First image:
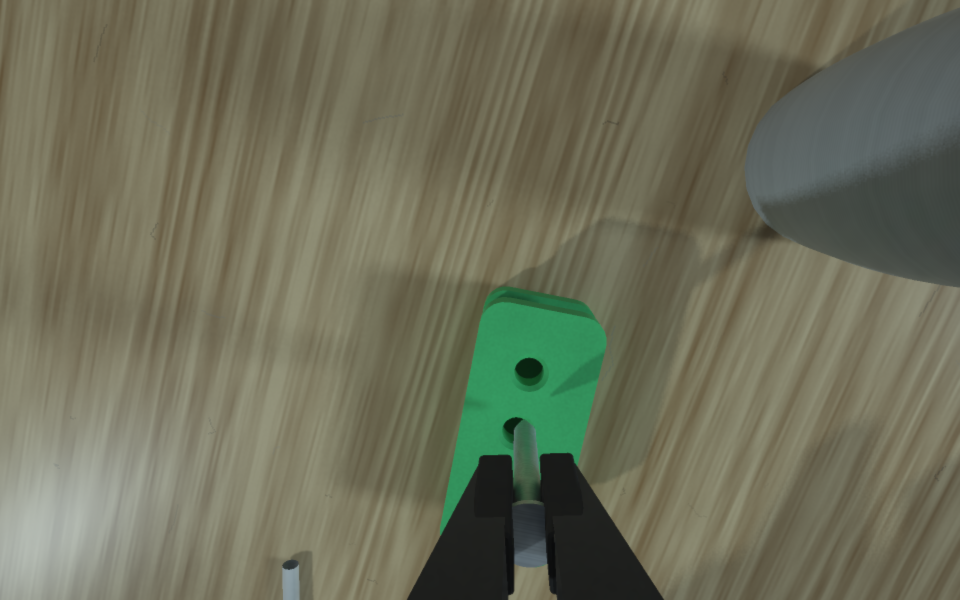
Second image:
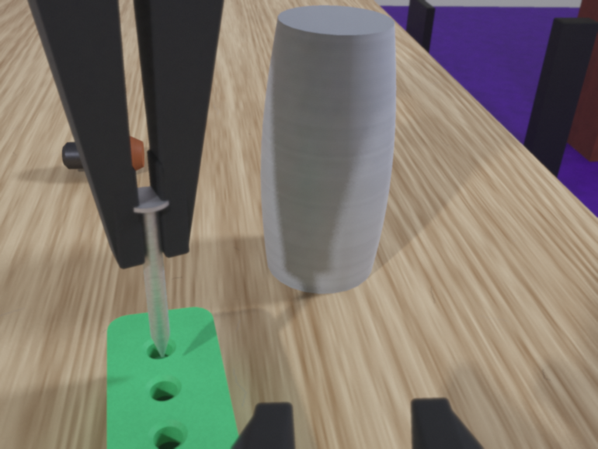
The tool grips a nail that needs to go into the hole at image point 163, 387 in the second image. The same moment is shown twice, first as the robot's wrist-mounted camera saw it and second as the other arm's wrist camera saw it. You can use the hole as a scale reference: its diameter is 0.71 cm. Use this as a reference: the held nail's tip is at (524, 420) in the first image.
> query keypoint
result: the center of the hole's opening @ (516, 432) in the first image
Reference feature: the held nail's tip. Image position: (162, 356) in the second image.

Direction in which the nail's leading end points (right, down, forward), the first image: [0.06, -0.17, 0.98]
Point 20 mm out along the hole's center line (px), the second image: (157, 328)
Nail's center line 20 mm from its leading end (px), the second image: (156, 294)
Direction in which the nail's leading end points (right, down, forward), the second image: [-0.03, 0.86, 0.51]
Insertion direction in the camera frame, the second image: [-0.04, 0.85, 0.52]
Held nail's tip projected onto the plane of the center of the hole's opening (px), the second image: (164, 371)
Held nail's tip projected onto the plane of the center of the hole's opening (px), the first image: (523, 411)

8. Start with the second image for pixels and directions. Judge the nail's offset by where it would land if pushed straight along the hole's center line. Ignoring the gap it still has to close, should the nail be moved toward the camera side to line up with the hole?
Yes

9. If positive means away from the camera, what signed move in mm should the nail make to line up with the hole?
-6 mm

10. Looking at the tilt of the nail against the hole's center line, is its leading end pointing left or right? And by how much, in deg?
0 deg

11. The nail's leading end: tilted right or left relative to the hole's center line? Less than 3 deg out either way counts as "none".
none

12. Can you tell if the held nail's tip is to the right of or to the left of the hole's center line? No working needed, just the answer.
Right

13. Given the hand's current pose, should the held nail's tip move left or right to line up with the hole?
Left

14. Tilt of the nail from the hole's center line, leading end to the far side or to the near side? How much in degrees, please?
Near side, 1 deg
